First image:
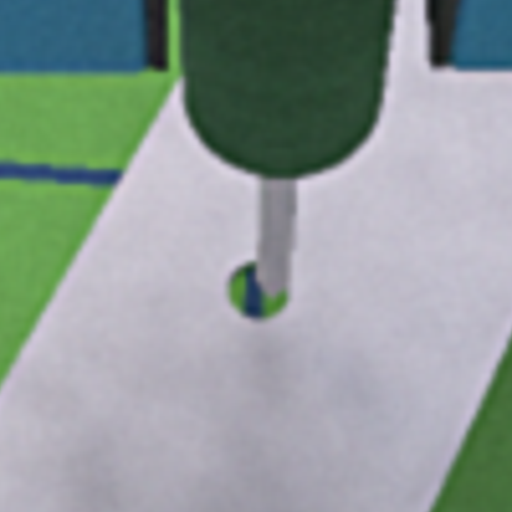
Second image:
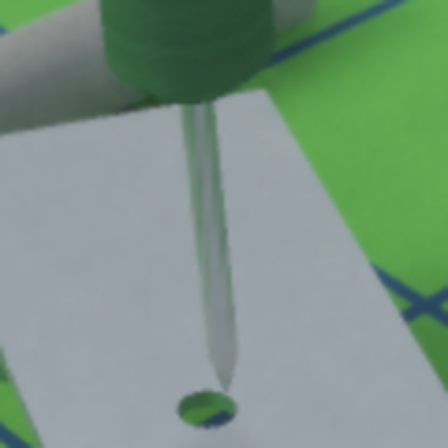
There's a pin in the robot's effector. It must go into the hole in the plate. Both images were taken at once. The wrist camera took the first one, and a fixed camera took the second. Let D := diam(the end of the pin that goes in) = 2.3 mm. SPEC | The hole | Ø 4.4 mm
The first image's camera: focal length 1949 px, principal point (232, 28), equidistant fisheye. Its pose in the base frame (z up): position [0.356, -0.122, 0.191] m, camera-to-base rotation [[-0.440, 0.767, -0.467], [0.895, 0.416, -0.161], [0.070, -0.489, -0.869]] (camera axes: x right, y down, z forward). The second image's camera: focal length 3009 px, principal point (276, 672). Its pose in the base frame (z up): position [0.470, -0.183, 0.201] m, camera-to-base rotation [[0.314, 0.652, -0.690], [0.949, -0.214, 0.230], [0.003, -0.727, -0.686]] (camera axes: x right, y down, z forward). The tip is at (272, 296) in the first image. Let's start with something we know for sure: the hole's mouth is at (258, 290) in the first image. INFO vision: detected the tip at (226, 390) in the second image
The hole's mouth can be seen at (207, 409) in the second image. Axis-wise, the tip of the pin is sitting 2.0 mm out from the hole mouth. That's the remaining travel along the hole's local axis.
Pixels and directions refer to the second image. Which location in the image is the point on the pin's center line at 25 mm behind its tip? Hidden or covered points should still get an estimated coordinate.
(196, 95)

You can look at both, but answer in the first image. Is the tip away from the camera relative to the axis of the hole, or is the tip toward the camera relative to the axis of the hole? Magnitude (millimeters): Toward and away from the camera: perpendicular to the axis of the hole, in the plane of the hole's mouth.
Toward, 1.0 mm

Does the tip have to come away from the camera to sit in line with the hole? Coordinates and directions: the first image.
Yes

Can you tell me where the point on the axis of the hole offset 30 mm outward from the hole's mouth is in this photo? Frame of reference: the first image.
(303, 89)

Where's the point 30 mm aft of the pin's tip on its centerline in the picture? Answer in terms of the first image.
(283, 78)

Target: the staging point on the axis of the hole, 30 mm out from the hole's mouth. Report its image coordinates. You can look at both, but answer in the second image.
(201, 46)

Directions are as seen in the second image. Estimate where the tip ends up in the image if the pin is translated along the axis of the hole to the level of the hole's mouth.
(226, 412)

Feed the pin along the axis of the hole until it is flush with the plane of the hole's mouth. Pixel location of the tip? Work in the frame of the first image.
(270, 306)

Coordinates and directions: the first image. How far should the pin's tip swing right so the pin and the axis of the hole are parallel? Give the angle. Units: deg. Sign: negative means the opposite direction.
-4

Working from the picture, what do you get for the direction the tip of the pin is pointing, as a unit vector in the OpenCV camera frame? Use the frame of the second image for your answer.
[0.07, 0.71, 0.70]

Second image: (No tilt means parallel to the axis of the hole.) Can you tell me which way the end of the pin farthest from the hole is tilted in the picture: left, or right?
Left

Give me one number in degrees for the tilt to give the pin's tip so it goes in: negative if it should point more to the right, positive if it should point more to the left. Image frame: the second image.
+4°

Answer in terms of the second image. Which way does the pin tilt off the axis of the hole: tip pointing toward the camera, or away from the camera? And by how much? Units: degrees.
Away, 1 degree
